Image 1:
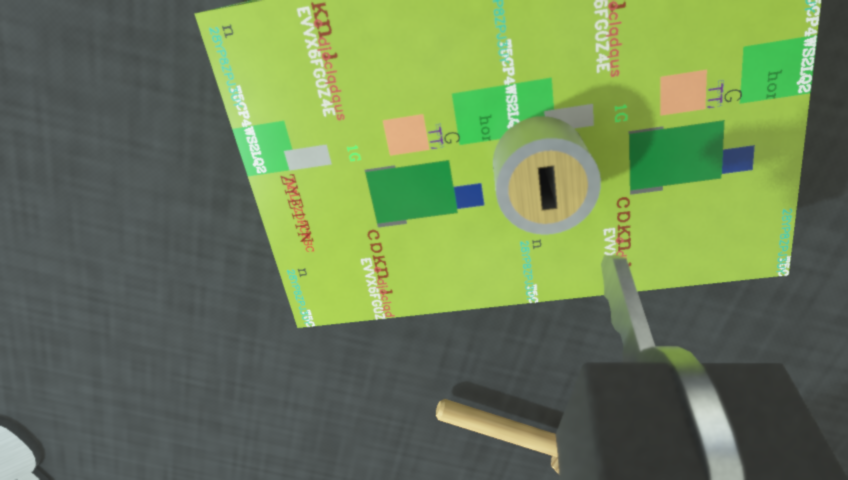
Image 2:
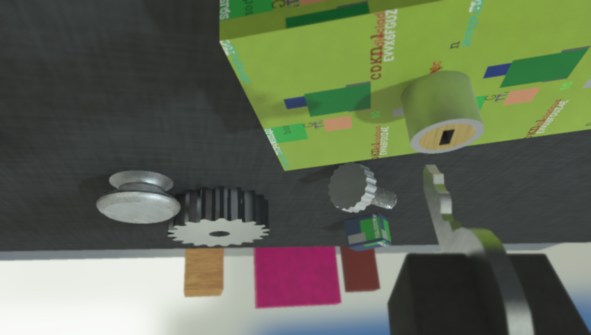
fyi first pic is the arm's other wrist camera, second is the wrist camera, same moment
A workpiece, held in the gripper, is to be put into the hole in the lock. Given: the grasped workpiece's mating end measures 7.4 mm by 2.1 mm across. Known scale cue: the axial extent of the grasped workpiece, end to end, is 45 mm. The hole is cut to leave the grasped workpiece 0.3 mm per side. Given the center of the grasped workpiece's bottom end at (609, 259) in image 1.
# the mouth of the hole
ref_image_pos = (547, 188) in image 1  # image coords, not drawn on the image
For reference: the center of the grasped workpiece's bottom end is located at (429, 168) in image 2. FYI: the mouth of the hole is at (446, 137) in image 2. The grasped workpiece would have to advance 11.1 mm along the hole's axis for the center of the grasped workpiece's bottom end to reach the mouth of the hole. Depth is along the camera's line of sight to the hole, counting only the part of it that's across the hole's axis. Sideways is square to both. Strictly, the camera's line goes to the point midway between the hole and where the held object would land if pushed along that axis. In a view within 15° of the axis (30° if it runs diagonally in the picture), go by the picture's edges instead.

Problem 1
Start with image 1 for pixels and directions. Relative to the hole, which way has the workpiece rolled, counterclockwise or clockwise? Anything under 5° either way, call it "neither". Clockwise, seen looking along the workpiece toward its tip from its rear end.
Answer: clockwise
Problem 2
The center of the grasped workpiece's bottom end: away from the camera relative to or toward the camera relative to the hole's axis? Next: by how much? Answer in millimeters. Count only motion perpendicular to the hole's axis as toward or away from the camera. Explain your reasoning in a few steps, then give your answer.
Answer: Image 1: tip at (609, 259), hole at (547, 188)
Image 2: tip at (429, 168), hole at (446, 137)
Let g be the gap along the axis, d the offset away from image 1's camera, and s the offset to the right in image 1
s ≈ 4.9 mm
In image 1 it looks 13.8 mm out along the axis: 0.39 g + 0.92 d - 0.06 s = 13.8
In image 2 it looks 5.6 mm out along the axis: 0.9 g - 0.43 d = 5.6
Solving: g = 11.3 mm, d = 10.5 mm
=> away, 10.5 mm
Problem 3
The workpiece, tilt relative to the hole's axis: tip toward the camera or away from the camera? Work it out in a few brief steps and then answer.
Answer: If it were straight, the workpiece would be seen about 31° from end-on
It's seen about 51° from end-on
Its rear end leans 51 - 31 = 20° away from the camera, so its tip points toward the camera
=> toward
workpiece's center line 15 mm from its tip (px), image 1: (632, 339)
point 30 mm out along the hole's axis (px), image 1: (577, 278)
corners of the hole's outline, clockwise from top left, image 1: (537, 167), (554, 165), (557, 208), (541, 210)
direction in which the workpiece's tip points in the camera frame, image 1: [0.00, -0.72, 0.69]
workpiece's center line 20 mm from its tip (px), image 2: (454, 246)
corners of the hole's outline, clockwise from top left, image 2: (443, 130), (455, 128), (449, 143), (438, 145)
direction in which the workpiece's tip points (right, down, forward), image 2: [0.00, -0.72, 0.69]
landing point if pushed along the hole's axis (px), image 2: (419, 124)
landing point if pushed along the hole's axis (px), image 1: (595, 229)
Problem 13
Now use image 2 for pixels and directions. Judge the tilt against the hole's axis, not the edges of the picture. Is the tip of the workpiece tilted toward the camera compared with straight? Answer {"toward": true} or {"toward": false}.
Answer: {"toward": false}
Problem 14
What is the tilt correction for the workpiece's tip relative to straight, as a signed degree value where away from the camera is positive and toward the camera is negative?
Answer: -19°
